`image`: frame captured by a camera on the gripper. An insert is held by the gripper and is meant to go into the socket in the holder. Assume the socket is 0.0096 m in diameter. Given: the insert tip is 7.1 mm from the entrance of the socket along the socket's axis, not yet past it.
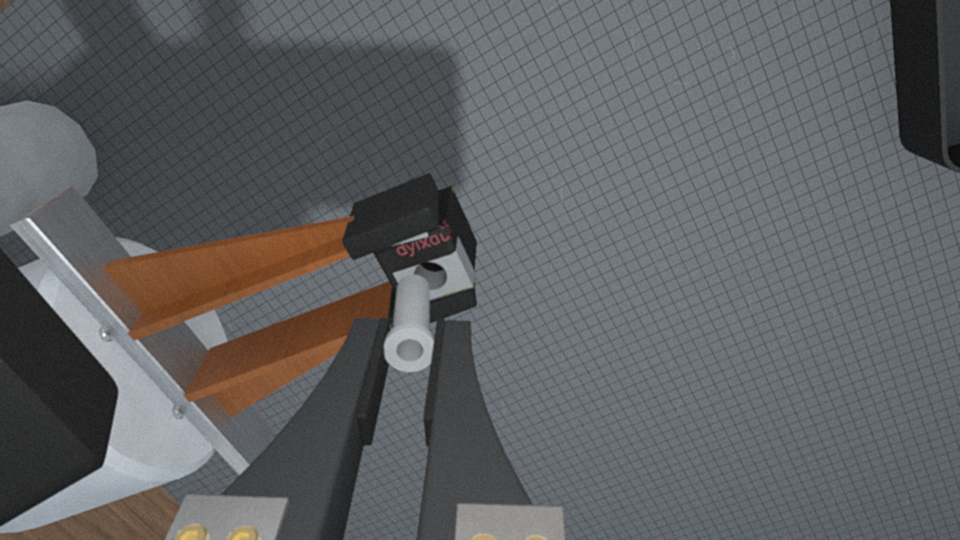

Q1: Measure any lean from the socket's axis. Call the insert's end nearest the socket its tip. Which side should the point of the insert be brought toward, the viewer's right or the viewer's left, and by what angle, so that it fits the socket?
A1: The viewer's right, 5°
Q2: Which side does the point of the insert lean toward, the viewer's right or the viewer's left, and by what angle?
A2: The viewer's left, 5°
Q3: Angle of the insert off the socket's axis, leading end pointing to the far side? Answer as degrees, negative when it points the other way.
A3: 8
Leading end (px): [413, 288]
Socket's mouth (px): [430, 276]
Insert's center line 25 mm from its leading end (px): [410, 338]
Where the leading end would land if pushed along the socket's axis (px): [416, 274]
